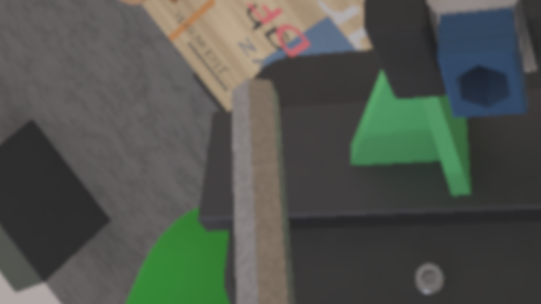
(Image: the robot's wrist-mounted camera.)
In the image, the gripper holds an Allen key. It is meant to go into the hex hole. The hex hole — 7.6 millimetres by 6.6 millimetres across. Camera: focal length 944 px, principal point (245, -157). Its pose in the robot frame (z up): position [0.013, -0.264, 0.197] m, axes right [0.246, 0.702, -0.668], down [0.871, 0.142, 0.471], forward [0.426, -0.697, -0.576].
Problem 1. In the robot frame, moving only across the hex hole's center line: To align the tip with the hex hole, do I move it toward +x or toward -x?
+x
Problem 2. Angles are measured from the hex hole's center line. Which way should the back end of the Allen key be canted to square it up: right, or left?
It should be canted left.
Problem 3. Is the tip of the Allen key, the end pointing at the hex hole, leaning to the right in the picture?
No
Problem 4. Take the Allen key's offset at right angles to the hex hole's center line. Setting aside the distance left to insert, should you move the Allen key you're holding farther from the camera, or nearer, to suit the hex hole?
Nearer
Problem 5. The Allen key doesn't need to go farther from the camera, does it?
No, it doesn't.
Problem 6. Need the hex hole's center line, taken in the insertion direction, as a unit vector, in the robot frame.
[0.00, -0.52, -0.85]
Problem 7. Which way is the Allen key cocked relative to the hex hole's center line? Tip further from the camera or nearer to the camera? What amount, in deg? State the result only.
Nearer, 1.4°
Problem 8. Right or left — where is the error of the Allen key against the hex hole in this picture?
Left
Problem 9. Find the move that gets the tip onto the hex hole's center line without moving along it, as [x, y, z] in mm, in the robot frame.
[1.8, 26.7, -16.4]
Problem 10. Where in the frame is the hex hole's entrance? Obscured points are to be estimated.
(483, 86)
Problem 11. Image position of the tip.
(254, 92)
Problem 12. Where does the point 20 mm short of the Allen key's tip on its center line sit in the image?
(261, 212)
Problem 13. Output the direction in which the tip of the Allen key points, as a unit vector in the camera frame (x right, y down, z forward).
[-0.03, -0.51, 0.86]
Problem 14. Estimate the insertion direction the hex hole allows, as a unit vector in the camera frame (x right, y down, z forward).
[0.20, -0.48, 0.86]
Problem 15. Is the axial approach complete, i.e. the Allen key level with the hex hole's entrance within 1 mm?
Yes
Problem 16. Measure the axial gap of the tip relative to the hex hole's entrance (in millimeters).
1 mm
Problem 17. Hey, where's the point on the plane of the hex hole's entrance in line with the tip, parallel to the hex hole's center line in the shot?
(255, 88)
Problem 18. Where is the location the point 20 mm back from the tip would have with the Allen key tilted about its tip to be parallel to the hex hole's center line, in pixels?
(223, 205)
